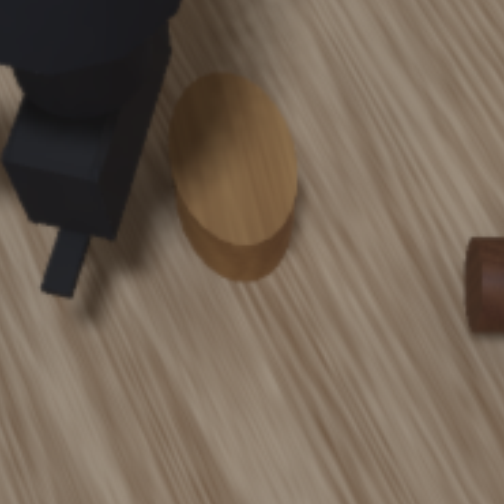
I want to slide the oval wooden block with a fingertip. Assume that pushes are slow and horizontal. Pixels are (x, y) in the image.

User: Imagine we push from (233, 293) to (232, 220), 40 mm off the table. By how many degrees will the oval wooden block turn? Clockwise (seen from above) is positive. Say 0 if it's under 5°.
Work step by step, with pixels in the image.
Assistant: In the image, it goes mostly up.
The center of mass is at (233, 178). Projected to the push's height, it's at (232, 160).
The push's line passes through the center of mass.
Pushing up, through the center of mass, slides it with almost no turn.
Answer: 0
